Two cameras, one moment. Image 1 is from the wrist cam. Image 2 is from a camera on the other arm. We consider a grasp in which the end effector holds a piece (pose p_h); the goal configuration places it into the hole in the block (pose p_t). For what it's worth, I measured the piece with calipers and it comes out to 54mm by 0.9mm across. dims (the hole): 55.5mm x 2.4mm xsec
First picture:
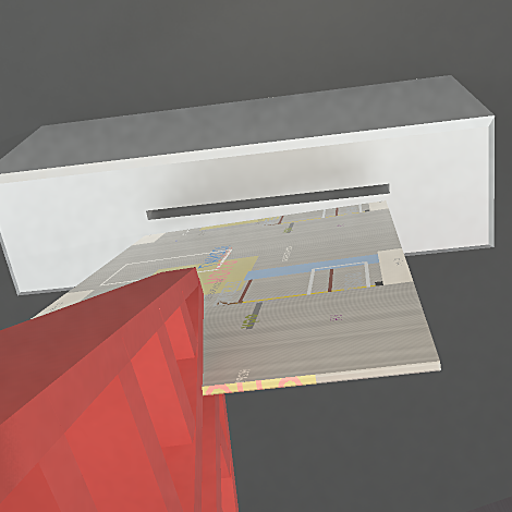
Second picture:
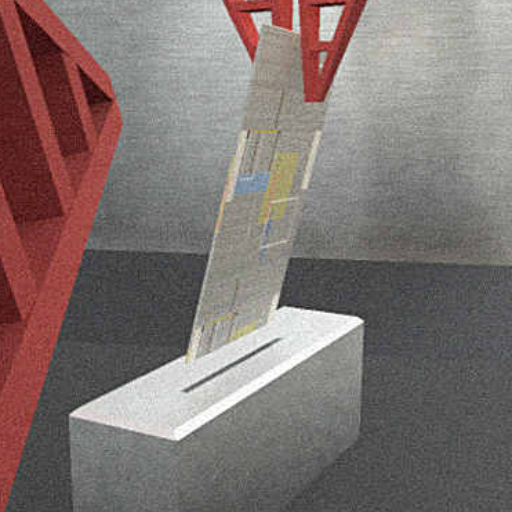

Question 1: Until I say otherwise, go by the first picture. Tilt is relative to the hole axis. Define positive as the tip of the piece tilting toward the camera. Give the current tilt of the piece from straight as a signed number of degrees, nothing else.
-12

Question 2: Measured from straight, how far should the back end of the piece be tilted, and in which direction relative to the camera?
12°, away from the camera

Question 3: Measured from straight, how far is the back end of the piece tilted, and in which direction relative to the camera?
12°, toward the camera

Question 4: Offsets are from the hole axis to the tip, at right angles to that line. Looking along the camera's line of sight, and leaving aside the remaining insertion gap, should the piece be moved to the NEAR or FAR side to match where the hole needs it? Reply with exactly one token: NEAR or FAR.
NEAR

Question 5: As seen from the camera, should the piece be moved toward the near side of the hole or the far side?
near

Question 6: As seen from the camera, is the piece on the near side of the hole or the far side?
far

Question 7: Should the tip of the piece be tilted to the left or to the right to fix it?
The tip should be tilted to the left.

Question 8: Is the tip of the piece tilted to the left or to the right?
The tip is tilted to the right.

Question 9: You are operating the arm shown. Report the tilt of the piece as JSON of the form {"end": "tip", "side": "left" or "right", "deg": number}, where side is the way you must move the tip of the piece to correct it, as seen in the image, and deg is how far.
{"end": "tip", "side": "left", "deg": 6}

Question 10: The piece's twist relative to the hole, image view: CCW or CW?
CCW
